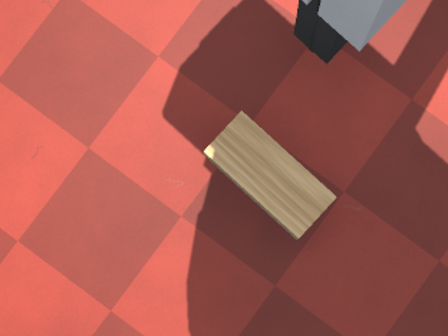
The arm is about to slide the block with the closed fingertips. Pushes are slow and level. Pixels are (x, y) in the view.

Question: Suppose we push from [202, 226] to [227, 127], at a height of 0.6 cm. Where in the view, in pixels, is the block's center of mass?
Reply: [269, 176]

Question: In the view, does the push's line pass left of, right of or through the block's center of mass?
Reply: Left of it

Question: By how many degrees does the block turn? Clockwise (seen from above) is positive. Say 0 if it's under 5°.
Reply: 44
